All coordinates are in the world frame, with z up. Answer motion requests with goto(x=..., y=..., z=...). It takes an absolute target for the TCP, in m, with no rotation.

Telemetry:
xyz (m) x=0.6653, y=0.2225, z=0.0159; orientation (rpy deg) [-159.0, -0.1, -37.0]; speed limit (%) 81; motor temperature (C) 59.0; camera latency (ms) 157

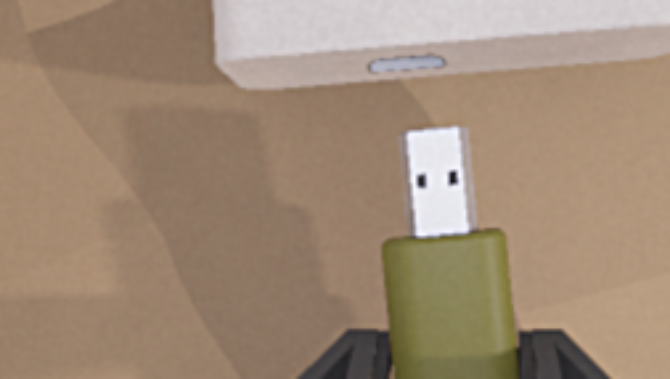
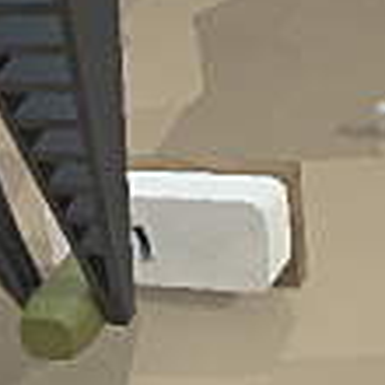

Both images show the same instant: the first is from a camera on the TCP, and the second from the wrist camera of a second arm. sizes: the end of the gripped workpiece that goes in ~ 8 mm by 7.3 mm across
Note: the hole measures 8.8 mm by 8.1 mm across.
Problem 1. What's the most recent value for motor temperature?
59.0 C
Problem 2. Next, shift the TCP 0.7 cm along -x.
goto(x=0.6583, y=0.2225, z=0.0159)
